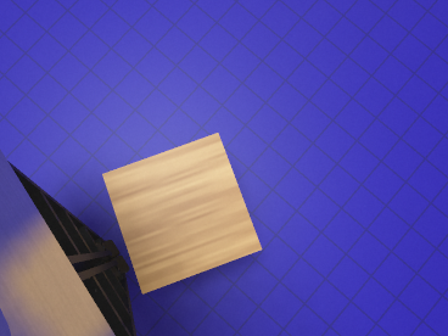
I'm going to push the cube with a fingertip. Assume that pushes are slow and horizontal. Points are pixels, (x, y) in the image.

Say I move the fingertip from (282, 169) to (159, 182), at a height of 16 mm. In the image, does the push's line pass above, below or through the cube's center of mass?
Above it

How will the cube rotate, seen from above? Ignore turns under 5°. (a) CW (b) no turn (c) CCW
c
